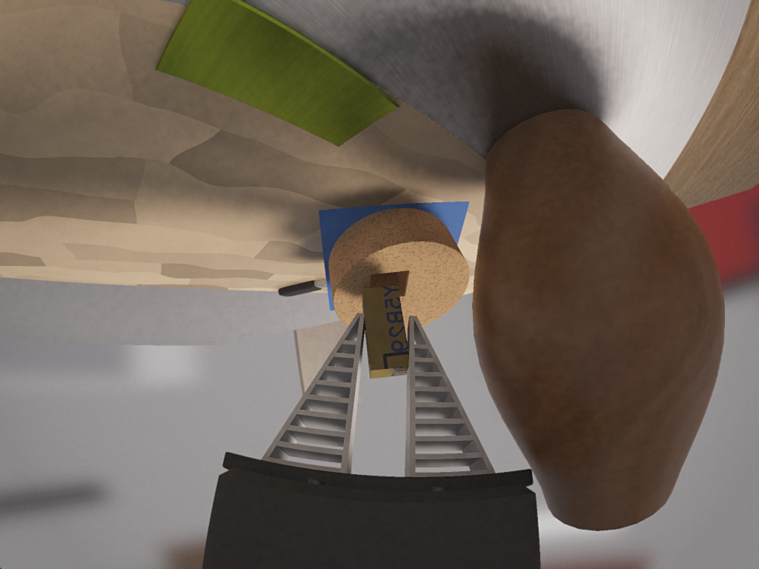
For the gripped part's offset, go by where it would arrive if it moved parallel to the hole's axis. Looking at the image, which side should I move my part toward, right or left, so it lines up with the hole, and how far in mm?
Right, 5.6 mm
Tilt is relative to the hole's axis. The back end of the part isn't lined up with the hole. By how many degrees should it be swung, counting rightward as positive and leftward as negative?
+6°
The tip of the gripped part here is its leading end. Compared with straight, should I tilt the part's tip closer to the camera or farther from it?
Farther from the camera.
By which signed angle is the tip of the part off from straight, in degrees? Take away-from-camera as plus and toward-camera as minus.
-11°
